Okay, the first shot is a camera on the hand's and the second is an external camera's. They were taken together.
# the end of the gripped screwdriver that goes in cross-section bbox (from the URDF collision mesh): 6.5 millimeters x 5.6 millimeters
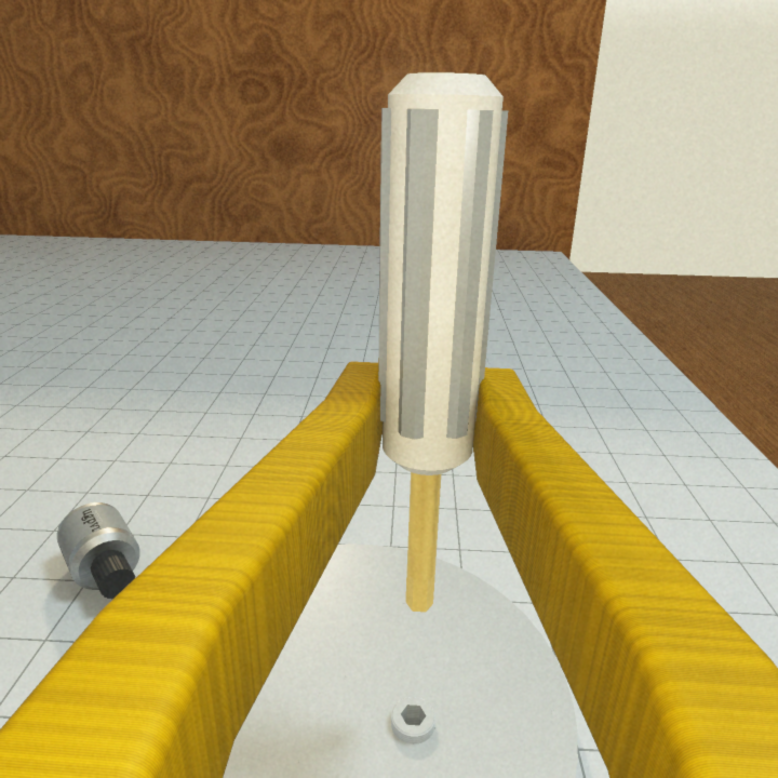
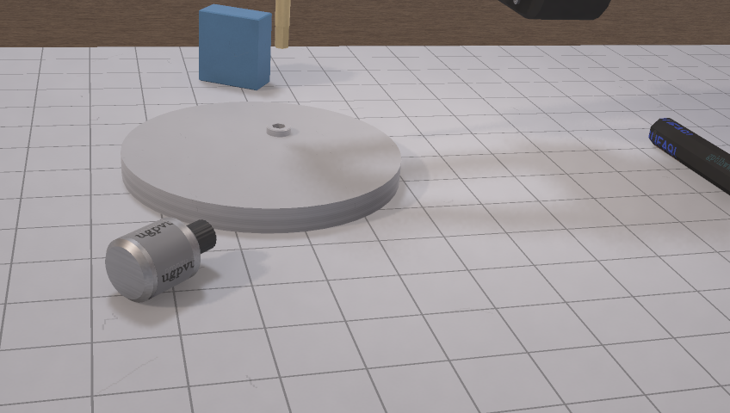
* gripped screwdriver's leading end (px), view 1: (419, 604)
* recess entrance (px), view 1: (413, 714)
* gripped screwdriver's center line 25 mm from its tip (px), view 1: (423, 516)
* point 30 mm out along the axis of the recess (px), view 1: (418, 628)
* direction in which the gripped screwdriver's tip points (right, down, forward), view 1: [-0.02, 0.91, 0.41]
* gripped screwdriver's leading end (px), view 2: (281, 47)
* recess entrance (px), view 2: (278, 126)
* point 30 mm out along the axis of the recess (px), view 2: (281, 63)
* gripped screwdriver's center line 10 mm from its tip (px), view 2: (282, 25)
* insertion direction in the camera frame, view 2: [-0.07, 0.90, 0.43]
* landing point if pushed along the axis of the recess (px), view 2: (278, 125)
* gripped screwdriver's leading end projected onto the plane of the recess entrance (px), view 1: (413, 714)
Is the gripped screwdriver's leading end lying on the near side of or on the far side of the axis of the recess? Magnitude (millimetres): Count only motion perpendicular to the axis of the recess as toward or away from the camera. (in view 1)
0.0 mm
